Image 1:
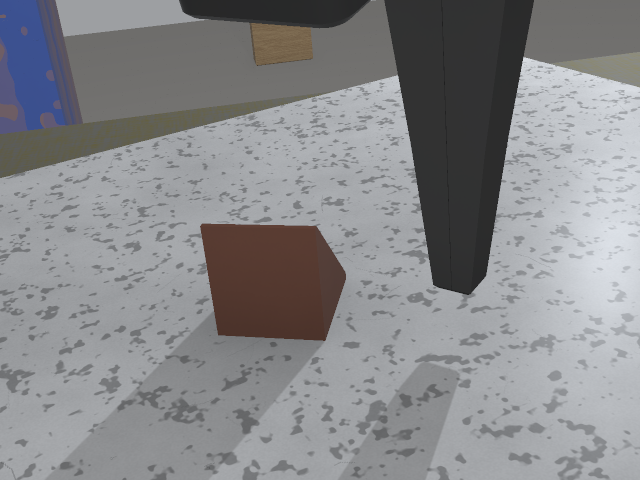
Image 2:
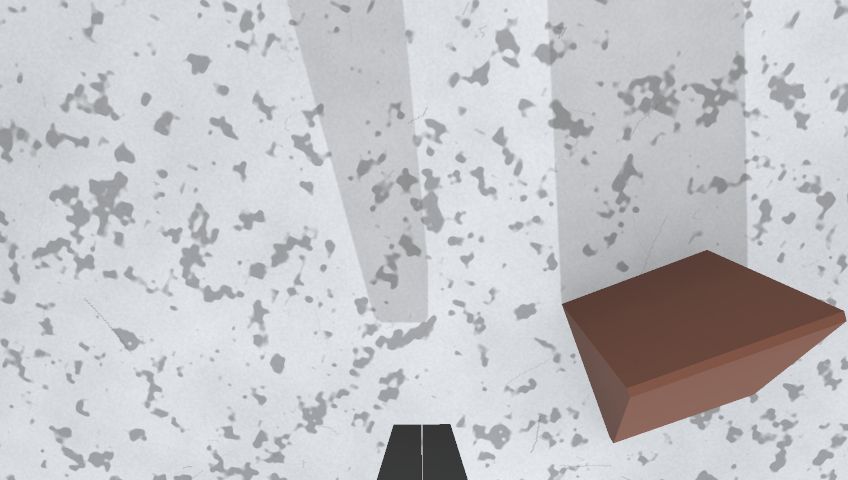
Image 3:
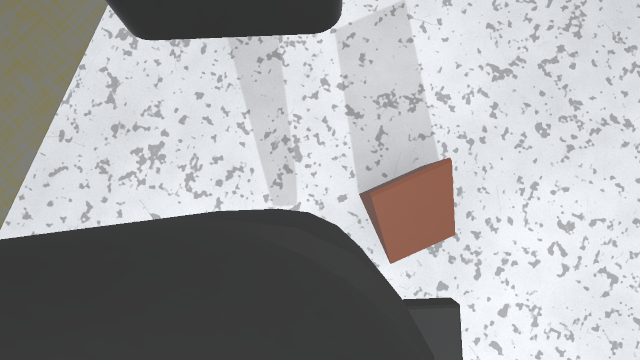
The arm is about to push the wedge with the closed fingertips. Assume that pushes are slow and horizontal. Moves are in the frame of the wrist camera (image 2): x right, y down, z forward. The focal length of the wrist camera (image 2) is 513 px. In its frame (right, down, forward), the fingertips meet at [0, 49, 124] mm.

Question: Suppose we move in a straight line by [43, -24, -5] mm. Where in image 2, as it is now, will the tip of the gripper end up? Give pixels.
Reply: [606, 348]

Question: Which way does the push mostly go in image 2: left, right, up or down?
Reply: right

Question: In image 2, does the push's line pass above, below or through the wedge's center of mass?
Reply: Above it

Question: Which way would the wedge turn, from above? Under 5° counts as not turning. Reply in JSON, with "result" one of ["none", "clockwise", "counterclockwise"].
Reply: {"result": "clockwise"}
